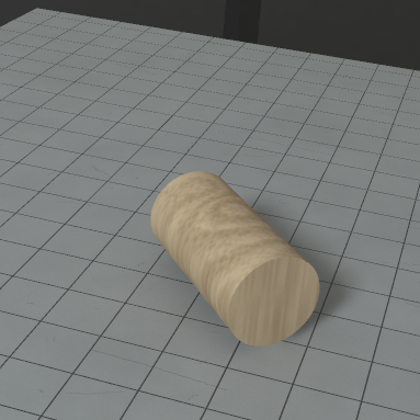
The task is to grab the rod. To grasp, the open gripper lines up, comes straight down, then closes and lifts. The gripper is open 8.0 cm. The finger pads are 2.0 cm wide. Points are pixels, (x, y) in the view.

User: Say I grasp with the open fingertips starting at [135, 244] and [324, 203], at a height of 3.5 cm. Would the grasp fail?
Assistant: Yes.
